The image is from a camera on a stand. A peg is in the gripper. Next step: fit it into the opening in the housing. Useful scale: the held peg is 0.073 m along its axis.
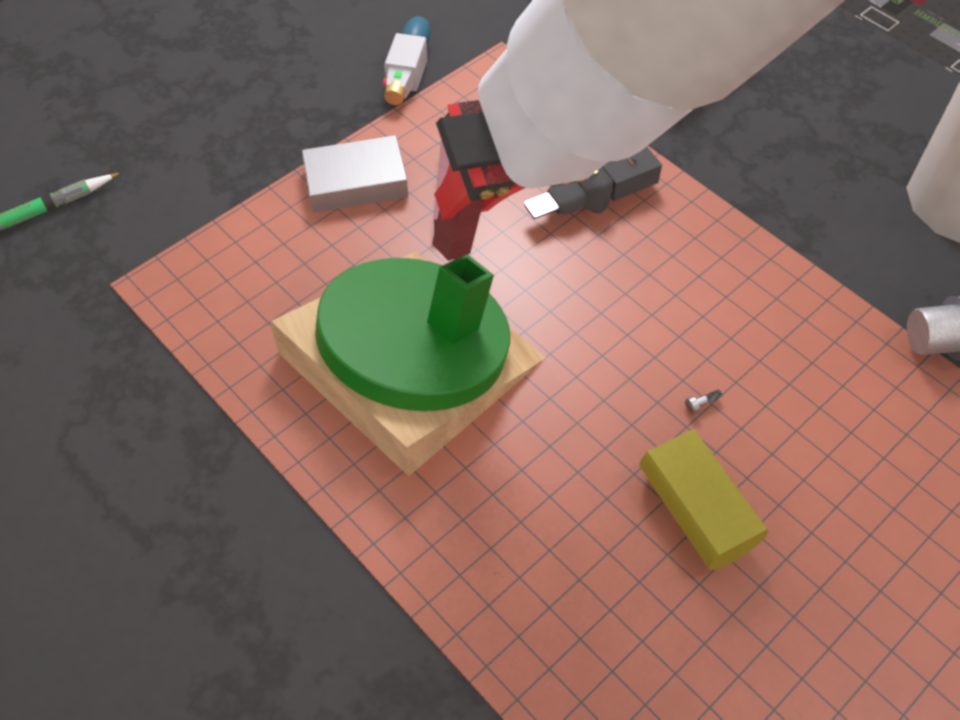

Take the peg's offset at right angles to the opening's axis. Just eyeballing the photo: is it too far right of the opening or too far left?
It's too far left.
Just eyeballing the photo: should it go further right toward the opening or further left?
It should go further right.
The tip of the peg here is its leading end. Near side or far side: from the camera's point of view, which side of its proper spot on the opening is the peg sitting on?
Far side
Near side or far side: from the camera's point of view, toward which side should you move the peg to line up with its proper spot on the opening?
Near side
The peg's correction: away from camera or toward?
Toward the camera.
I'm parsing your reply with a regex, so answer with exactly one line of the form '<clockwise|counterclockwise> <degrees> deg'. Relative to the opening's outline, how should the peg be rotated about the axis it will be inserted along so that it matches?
counterclockwise 9 deg
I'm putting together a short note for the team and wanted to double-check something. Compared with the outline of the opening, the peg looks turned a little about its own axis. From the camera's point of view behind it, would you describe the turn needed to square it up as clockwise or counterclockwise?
Counterclockwise
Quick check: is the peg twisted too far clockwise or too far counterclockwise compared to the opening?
clockwise
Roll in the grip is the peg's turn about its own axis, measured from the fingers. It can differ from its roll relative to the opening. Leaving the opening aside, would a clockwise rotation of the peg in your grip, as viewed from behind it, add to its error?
No
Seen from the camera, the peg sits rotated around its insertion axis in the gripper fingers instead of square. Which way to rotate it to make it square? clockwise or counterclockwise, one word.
clockwise
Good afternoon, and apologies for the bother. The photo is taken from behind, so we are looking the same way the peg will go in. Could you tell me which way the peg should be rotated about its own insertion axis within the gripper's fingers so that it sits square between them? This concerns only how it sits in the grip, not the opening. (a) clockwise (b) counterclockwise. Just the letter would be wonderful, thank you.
a
